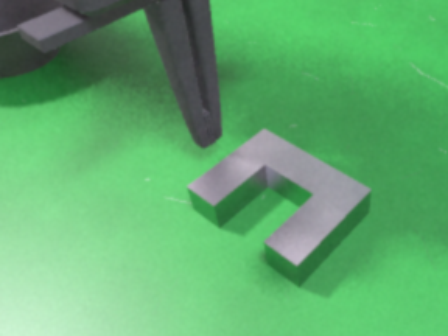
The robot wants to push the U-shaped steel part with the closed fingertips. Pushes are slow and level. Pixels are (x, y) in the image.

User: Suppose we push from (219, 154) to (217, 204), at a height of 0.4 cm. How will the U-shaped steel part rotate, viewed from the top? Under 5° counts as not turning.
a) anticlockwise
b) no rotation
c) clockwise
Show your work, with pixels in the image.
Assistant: In the image, it goes mostly down.
The center of mass is at (285, 194). Projected to the push's height, it's at (285, 201).
The push's line passes left of the center of mass.
Pushing down, left of the center of mass, turns it counterclockwise.
Answer: a
